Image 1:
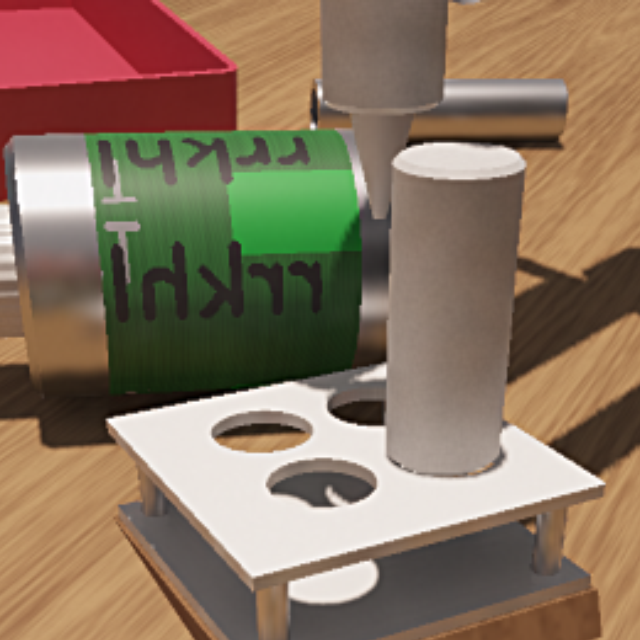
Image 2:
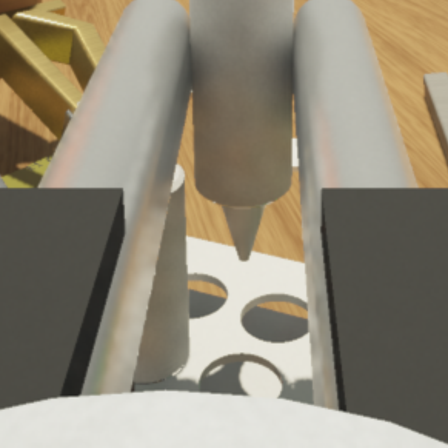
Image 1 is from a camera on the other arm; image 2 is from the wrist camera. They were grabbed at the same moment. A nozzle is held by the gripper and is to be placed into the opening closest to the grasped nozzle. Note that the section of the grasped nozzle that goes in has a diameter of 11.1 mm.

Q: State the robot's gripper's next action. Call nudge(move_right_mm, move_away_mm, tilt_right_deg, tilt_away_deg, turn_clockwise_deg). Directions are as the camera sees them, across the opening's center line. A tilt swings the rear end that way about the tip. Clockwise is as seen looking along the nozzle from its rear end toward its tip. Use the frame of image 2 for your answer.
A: nudge(-1.0, 1.4, 0, 0, 0)
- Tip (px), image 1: (379, 217)
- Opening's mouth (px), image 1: (375, 406)
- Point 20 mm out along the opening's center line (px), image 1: (377, 294)
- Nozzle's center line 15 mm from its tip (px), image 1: (381, 117)
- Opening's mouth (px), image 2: (240, 382)
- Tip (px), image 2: (244, 258)
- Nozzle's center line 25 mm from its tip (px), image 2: (243, 148)
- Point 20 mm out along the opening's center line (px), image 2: (239, 303)
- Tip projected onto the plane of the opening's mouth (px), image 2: (245, 386)
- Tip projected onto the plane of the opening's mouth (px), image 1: (375, 402)
